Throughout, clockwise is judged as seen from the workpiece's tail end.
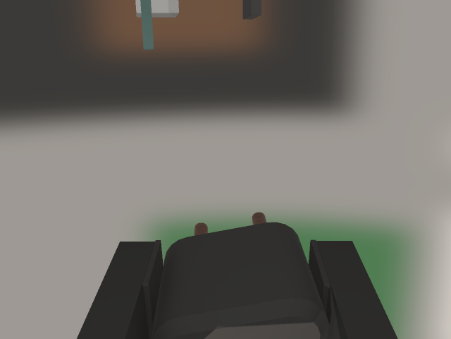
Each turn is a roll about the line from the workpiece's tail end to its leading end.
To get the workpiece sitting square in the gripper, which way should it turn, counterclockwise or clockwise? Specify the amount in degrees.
10° clockwise
